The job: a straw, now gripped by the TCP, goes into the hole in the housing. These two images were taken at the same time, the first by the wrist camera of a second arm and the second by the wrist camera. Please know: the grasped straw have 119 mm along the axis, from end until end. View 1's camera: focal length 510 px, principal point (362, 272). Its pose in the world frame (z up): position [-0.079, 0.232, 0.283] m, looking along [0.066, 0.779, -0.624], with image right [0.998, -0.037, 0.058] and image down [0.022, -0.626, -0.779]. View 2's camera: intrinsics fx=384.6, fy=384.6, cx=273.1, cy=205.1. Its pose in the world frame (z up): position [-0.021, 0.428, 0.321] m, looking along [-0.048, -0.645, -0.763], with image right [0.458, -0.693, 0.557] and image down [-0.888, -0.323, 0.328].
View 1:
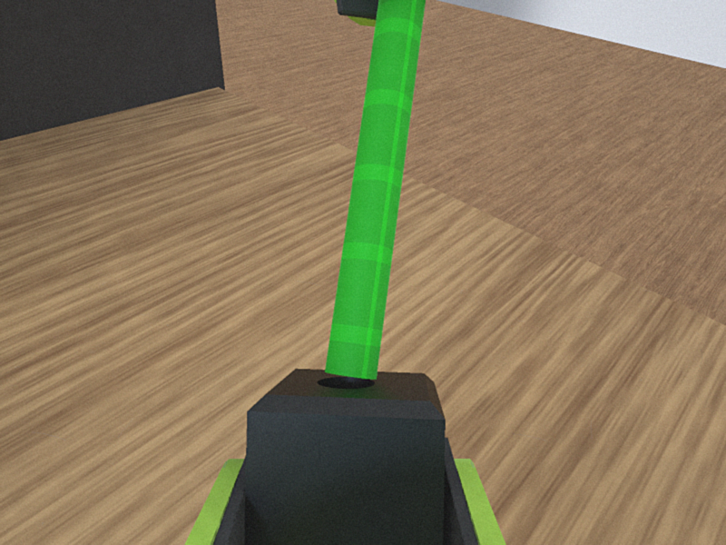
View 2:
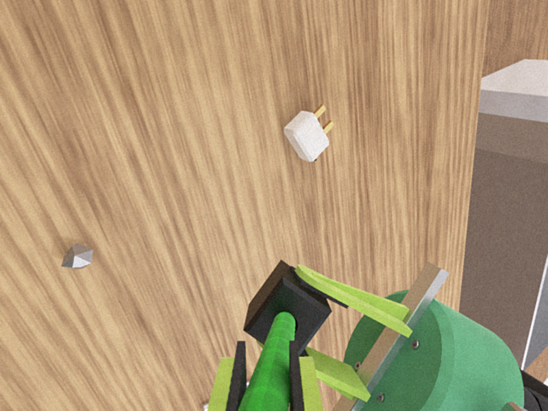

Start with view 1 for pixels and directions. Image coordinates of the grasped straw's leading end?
(350, 375)
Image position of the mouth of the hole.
(346, 382)
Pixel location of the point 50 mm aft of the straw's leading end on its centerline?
(385, 125)
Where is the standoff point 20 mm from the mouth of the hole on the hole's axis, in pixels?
(348, 274)
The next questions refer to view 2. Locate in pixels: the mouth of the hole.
(286, 325)
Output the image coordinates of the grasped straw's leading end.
(284, 323)
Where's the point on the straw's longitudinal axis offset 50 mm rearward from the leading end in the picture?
(278, 350)
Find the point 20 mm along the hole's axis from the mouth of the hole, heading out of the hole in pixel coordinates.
(287, 343)
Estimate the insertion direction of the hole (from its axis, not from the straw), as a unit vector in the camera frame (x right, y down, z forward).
[0.00, -0.05, 1.00]
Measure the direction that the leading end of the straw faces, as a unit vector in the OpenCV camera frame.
[0.07, 0.12, 0.99]
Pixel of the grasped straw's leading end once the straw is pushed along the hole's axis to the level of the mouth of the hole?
(284, 322)
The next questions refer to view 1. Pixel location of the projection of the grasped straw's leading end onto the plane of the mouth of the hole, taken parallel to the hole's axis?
(350, 381)
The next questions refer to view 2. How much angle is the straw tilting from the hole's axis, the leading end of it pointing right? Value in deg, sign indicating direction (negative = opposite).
3
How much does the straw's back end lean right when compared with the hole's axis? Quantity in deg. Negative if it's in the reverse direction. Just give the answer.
-3
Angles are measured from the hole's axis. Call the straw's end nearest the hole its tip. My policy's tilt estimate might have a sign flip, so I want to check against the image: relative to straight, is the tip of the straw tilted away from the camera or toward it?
The tip is tilted away from the camera.
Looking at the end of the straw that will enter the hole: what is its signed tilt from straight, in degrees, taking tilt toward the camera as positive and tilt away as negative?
-10°
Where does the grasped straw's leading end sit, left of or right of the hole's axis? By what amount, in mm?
Left, 0.7 mm
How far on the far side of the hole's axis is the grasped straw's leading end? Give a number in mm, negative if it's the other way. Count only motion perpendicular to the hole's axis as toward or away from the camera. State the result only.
-1.5
